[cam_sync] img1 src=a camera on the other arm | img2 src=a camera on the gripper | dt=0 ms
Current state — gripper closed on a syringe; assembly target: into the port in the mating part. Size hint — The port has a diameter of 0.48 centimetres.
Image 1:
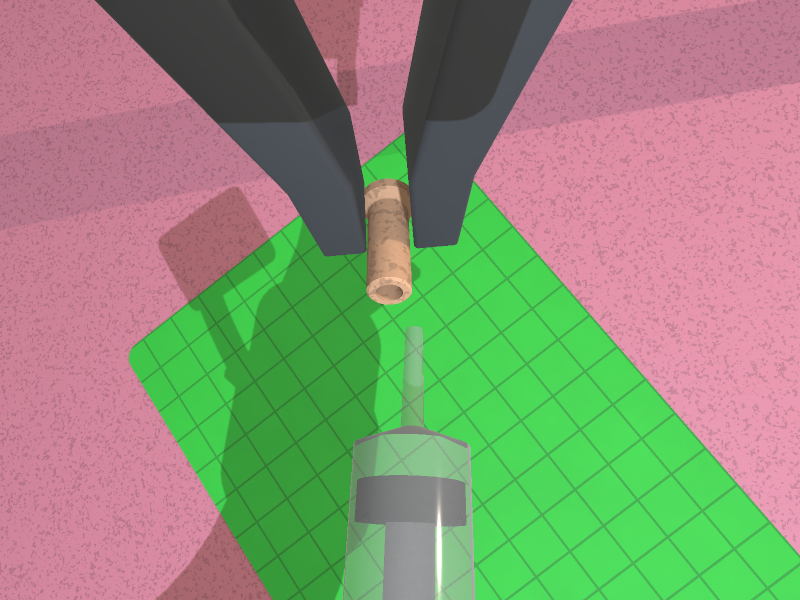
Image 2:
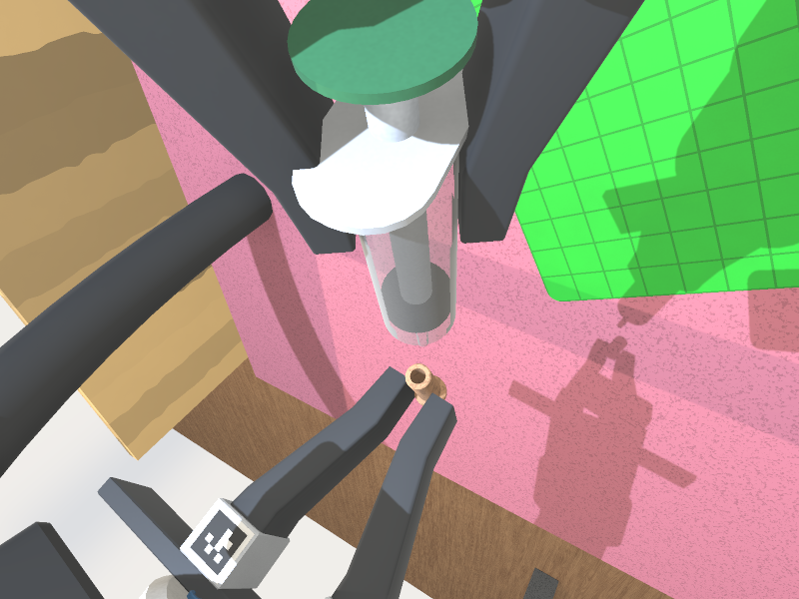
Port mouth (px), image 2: (417, 376)
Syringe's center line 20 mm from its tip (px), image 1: (412, 438)
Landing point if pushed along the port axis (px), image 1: (413, 320)

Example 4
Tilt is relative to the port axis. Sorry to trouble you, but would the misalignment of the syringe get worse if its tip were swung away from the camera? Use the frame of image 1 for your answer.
No
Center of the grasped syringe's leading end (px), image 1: (414, 329)
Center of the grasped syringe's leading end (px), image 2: (423, 342)
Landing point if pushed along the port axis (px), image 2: (424, 344)
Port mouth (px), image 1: (389, 292)
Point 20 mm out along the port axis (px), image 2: (403, 358)

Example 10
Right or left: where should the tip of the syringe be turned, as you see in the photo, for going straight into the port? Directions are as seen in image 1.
left

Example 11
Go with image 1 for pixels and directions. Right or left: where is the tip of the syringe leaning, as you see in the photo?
right
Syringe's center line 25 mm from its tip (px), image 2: (418, 305)

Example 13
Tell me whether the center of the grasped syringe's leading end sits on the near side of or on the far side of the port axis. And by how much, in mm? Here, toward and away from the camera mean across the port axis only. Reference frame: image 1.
9 mm to the far side

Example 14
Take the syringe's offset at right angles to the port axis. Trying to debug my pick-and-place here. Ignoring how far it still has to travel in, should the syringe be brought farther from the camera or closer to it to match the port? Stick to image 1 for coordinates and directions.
Closer
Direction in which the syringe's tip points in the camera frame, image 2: [0.09, 0.46, 0.88]
